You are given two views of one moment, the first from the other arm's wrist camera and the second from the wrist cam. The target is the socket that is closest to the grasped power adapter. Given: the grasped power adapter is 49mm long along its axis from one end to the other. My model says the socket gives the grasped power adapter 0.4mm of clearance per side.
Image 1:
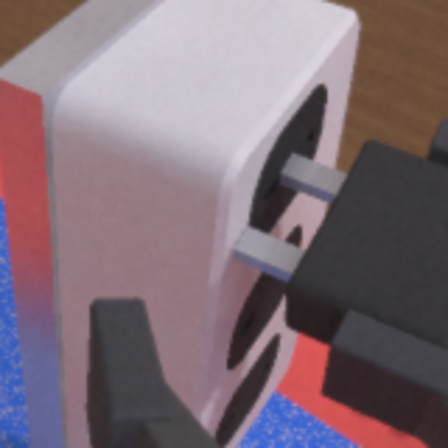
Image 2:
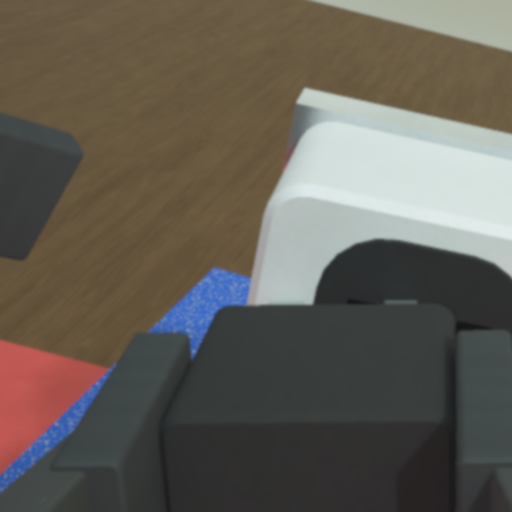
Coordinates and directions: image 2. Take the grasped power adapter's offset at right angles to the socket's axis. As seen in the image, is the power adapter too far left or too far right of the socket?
Too far left
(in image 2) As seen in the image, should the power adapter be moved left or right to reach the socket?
Right
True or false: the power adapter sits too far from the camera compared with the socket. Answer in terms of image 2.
False
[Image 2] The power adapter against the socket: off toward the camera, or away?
toward the camera
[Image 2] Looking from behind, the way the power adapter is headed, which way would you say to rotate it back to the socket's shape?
Clockwise.
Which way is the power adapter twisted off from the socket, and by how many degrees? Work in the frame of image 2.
Counterclockwise, 13°
